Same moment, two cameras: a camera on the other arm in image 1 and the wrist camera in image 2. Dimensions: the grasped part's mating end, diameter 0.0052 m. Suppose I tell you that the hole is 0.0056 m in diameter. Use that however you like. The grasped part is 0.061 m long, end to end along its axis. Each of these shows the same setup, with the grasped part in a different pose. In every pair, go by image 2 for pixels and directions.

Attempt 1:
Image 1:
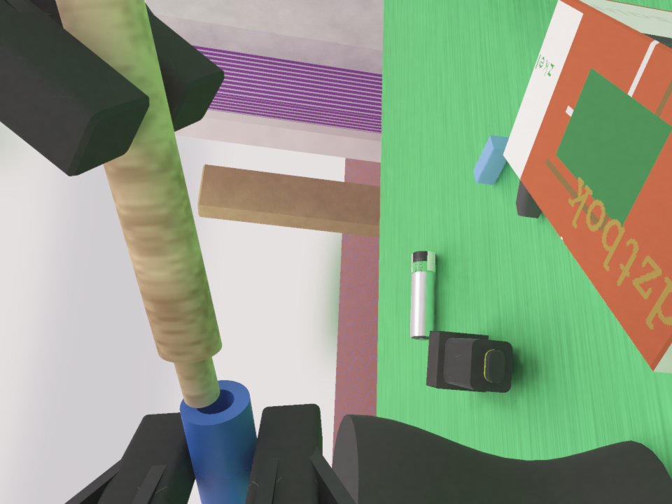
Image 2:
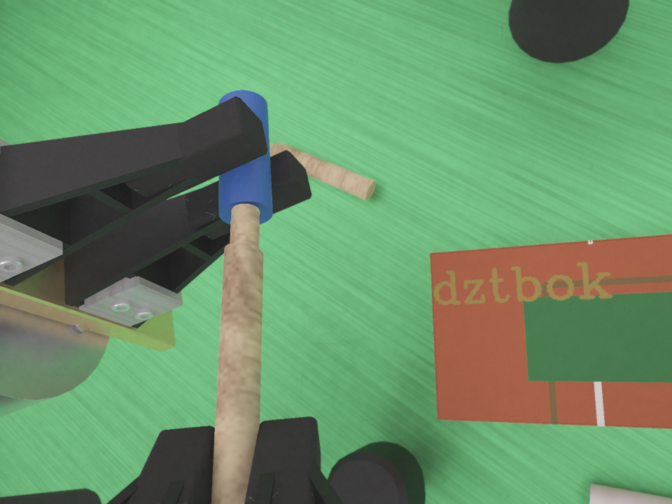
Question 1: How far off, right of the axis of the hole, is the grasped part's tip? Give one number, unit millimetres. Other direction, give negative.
0.0
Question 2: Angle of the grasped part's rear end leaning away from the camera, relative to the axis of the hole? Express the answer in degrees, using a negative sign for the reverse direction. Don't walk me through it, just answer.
0
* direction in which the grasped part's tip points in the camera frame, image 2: [-0.03, -0.91, 0.40]
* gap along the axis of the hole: 0.3 mm

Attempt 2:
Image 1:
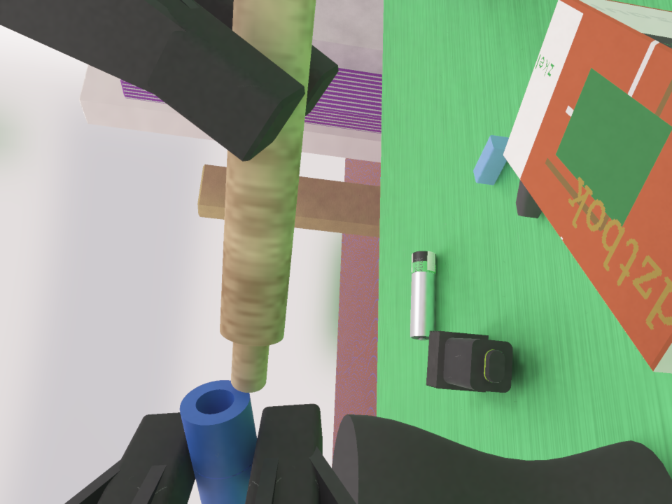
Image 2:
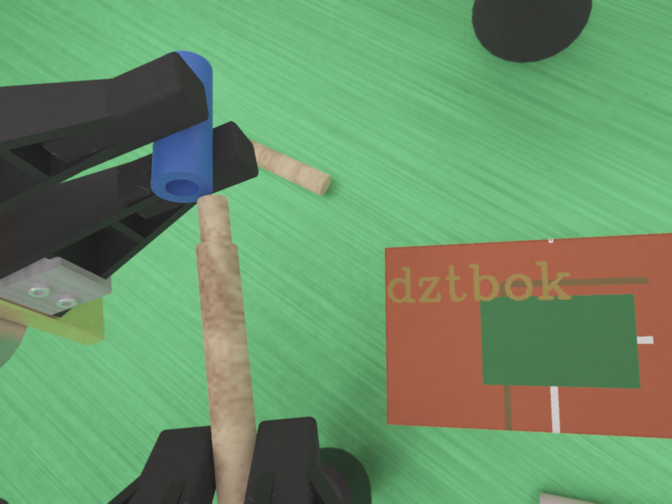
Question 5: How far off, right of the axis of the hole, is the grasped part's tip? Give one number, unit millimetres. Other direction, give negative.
5.0
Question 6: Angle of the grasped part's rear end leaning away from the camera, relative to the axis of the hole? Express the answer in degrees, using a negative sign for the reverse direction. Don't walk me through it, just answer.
10
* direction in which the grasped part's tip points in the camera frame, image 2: [-0.13, -0.96, 0.23]
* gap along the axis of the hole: 0.6 mm

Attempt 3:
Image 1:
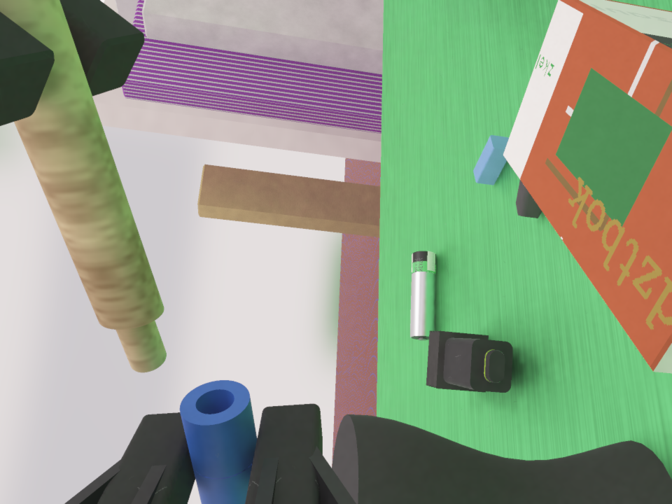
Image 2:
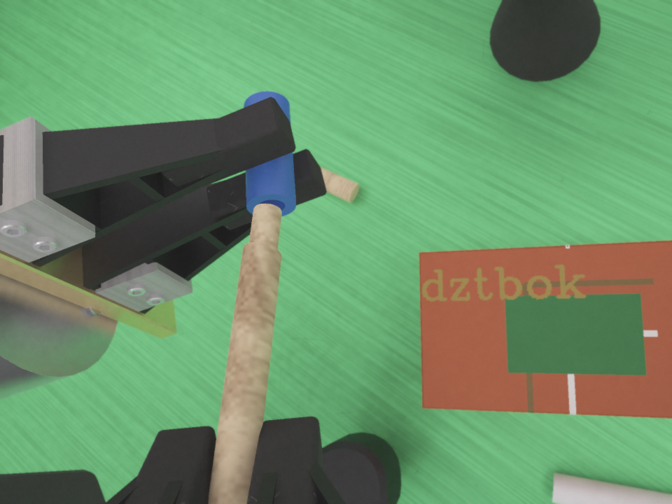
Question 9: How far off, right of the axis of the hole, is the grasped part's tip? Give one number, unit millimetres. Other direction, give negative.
-0.7
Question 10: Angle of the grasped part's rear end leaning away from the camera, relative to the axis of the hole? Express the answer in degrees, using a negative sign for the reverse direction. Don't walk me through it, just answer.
1
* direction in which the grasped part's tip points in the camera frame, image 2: [0.07, -0.91, 0.40]
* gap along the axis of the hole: 5.9 mm

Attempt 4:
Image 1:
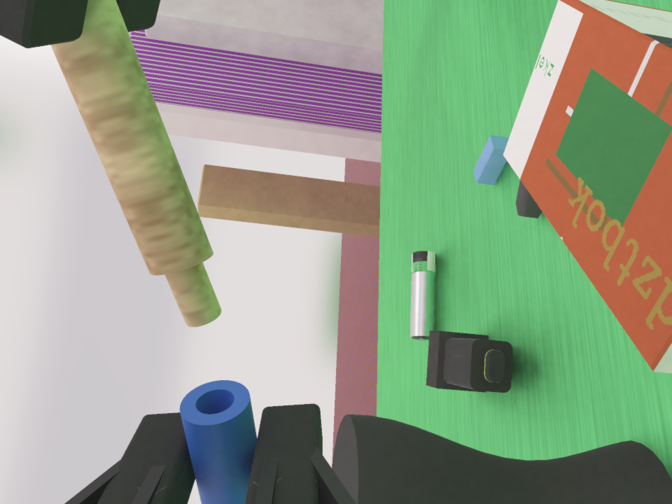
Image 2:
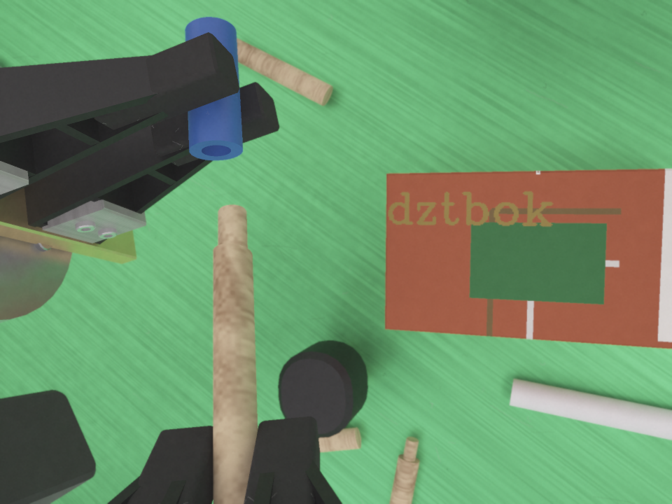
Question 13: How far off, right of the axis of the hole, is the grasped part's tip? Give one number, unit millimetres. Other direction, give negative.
2.4
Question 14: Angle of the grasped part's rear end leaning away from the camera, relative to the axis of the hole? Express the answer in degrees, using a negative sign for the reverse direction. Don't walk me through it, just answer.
-12
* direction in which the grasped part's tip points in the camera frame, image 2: [-0.08, -0.91, 0.41]
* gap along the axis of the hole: 12.4 mm
